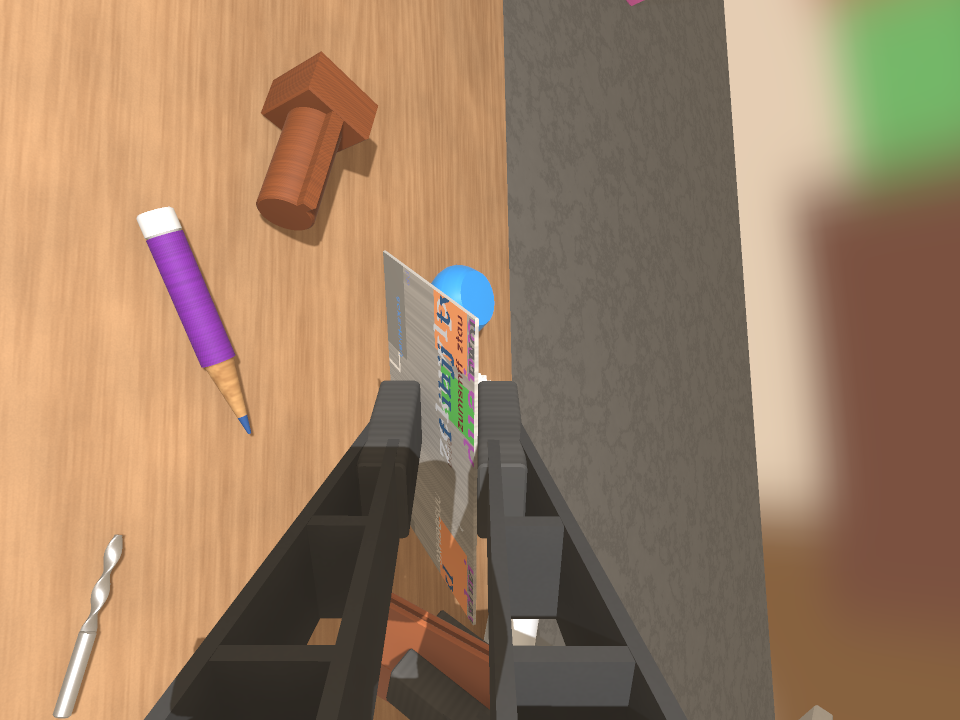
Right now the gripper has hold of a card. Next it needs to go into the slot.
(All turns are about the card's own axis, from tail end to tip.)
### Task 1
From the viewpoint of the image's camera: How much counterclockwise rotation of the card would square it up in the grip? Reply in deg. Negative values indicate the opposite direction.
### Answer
-27
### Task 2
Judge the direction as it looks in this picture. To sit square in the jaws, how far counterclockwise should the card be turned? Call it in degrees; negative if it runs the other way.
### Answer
-27
